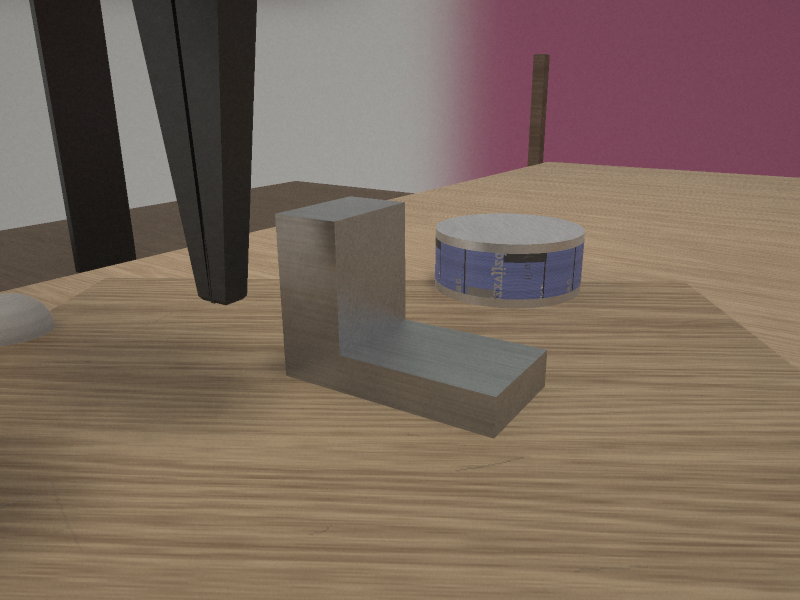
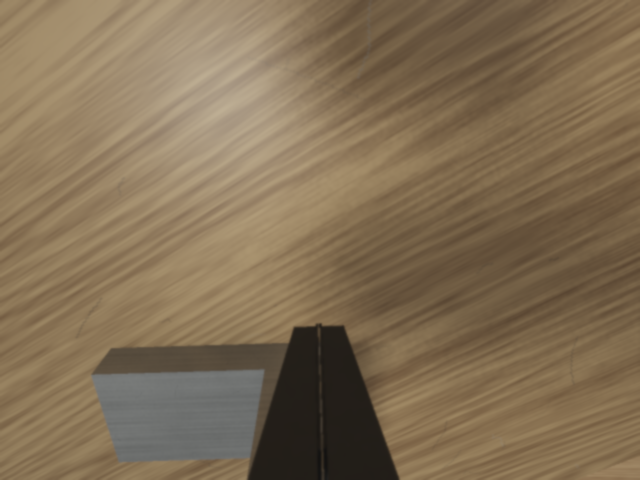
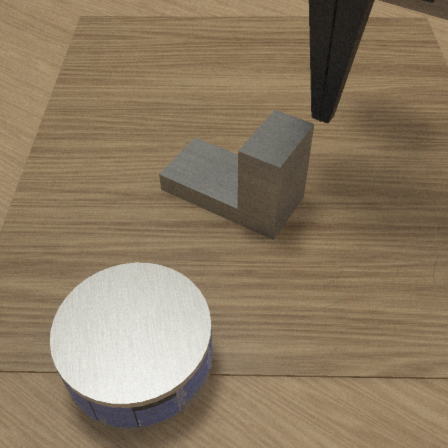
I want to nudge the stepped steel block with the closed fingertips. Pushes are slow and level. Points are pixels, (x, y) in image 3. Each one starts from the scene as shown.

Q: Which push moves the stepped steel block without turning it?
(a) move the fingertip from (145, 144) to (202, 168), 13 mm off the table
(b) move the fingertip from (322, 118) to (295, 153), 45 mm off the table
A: (a)

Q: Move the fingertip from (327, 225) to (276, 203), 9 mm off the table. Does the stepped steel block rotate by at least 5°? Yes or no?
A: No

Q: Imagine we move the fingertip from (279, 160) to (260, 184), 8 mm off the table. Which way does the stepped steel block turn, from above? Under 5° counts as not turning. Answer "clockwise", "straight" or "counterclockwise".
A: straight

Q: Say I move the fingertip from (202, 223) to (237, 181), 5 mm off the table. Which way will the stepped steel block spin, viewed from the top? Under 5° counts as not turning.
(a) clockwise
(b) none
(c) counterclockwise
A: a

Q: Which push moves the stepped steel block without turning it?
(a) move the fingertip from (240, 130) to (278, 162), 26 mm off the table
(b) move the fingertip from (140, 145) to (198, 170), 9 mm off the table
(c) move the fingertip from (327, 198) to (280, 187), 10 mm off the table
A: (b)

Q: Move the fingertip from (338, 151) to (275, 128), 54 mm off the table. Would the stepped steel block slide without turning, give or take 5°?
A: No

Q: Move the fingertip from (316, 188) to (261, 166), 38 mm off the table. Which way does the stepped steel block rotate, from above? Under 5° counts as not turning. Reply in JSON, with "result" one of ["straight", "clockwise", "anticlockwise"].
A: {"result": "straight"}

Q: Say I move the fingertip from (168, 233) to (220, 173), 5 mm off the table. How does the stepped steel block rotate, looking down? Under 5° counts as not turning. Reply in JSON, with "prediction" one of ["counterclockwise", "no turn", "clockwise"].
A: {"prediction": "clockwise"}
